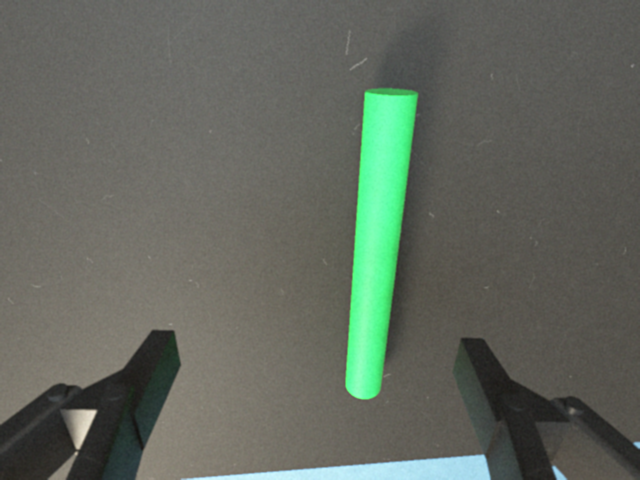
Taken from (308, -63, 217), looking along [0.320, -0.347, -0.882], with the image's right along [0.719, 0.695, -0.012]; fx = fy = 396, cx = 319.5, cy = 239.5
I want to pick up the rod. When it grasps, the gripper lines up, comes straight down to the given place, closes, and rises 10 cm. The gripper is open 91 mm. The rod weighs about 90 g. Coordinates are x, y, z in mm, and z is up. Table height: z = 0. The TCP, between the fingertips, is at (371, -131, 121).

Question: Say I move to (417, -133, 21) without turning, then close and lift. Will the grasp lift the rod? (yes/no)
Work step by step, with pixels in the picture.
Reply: Open fingertips: (296, 271) and (451, 274)
Their height above the table: 21 mm
Way in: clear.
The fingers overlap it by 4 mm from their tips.
They meet a corner or a slope.
That's too steep for friction to hold.
Answer: no

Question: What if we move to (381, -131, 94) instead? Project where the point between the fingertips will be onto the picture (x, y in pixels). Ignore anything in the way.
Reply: (337, 318)

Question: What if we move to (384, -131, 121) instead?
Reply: (344, 372)

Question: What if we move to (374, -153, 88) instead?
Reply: (288, 327)

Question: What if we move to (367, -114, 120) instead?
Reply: (346, 316)

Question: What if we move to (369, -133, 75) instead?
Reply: (311, 275)

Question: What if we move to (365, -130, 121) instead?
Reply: (308, 341)
